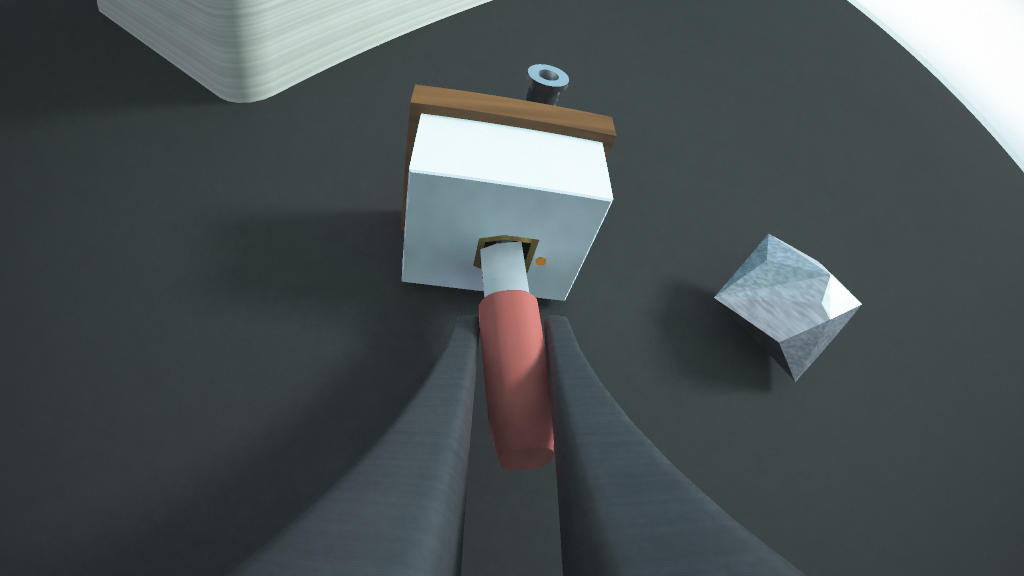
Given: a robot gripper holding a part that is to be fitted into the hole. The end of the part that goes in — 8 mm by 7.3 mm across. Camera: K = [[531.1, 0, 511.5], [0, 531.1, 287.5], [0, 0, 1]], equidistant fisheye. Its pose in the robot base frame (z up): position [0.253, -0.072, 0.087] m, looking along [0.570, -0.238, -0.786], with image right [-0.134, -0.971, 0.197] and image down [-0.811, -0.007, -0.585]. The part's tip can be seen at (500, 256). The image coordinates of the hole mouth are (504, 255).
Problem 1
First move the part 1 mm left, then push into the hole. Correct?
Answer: Not yet. That move goes the wrong way. Tilt the part's rear end 6.2° left, pivoting on its tip. Turn it 11.4° clockwise, as seen from its rear end. Shift the part 1 mm right. Then push it straight in.
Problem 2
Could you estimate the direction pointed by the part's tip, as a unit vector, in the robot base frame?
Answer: [1.00, -0.03, 0.00]
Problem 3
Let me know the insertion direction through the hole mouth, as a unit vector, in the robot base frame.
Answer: [0.99, -0.14, 0.00]
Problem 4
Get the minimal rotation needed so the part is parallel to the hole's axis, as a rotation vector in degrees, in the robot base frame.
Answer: [0, 0, -6]
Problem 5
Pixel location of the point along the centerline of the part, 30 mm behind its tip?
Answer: (520, 411)
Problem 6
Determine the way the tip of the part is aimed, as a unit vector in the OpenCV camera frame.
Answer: [-0.11, -0.81, 0.58]
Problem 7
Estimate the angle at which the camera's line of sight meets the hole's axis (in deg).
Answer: 49.9°
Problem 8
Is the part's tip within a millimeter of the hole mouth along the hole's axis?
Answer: Yes
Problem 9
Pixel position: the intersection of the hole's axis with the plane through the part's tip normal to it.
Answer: (504, 258)
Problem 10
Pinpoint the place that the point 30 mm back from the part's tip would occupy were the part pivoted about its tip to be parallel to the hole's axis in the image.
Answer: (498, 410)
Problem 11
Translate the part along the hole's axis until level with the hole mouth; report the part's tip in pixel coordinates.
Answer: (500, 254)
